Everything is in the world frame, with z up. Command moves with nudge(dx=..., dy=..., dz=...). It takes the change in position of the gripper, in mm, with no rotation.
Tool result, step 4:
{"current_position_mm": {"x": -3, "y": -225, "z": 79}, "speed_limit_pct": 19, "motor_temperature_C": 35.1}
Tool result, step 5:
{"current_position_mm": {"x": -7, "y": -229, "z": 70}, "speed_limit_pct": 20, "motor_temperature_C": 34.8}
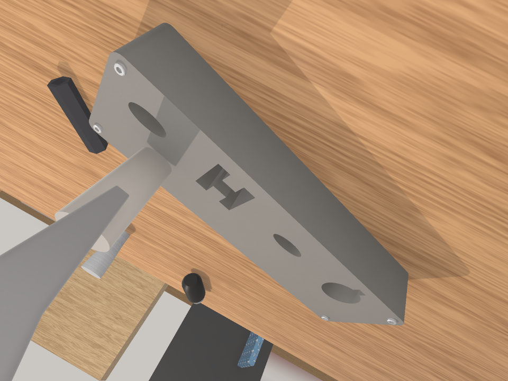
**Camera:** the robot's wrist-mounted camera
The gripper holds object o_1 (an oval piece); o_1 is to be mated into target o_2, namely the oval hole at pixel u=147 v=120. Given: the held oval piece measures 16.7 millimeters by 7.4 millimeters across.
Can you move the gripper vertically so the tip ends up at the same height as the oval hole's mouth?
nudge(dx=0, dy=0, dz=-3)
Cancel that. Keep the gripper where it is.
nudge(dx=0, dy=0, dz=0)
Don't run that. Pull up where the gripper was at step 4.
{"x": -3, "y": -225, "z": 79}
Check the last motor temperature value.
34.8 C
